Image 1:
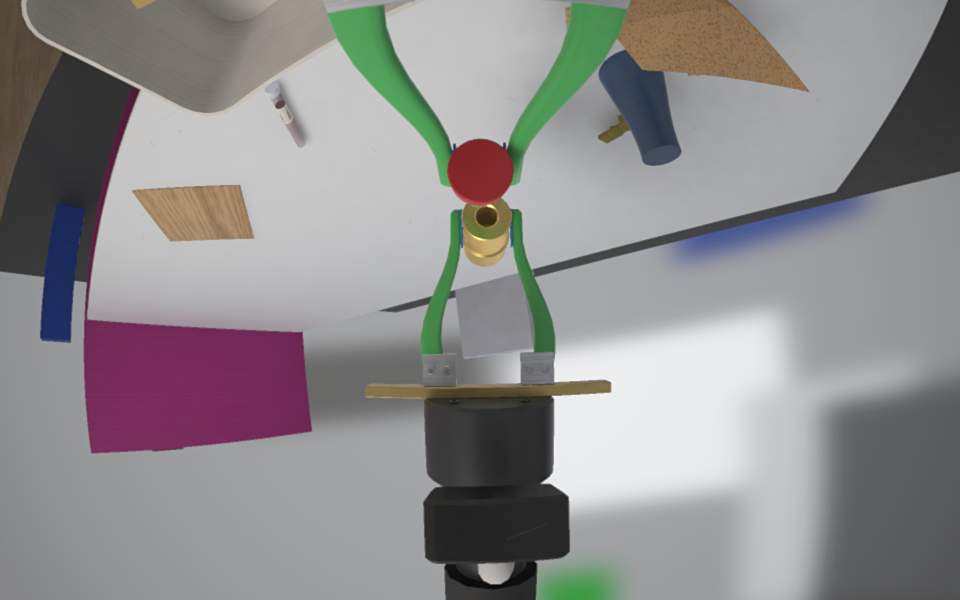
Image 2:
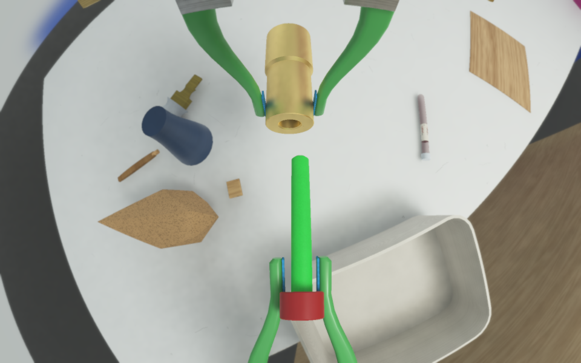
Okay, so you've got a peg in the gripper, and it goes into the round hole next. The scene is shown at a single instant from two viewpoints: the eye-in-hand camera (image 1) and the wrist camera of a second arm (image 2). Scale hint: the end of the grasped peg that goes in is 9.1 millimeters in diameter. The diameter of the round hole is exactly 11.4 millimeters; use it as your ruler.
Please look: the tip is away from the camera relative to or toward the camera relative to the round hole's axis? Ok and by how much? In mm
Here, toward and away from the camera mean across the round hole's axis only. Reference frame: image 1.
3.5 mm away
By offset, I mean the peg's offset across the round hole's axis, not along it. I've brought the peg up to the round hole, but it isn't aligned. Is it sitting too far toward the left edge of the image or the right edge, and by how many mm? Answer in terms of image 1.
The left edge, 5.2 mm
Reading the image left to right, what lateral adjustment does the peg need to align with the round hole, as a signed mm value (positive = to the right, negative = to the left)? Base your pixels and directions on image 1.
+5.2 mm
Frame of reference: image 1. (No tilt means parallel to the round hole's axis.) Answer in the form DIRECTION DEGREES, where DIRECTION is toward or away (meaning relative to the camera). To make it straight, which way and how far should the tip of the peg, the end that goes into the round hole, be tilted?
toward 15.0
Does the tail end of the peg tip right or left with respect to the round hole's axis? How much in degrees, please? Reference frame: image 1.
1.5° right
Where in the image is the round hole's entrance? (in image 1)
(486, 216)
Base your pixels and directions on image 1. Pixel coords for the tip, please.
(476, 197)
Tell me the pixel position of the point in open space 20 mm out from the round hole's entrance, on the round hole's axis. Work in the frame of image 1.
(487, 202)
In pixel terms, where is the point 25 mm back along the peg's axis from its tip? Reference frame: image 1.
(477, 191)
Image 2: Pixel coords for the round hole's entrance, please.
(289, 124)
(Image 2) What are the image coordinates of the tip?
(300, 158)
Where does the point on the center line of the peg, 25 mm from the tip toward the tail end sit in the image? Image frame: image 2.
(300, 203)
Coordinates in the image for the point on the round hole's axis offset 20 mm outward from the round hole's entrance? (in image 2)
(290, 160)
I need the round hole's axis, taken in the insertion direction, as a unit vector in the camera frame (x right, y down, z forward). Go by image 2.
[-0.02, -0.98, 0.22]
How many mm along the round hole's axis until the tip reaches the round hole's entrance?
17.7 mm
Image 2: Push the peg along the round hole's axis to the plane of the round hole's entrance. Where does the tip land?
(299, 127)
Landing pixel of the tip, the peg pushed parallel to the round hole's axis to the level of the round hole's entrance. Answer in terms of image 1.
(476, 209)
